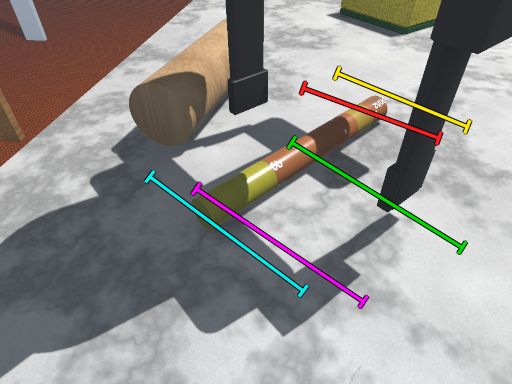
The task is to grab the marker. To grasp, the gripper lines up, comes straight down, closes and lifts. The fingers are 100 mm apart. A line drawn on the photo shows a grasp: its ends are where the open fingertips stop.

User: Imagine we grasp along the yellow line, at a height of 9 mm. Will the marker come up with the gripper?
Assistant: No.
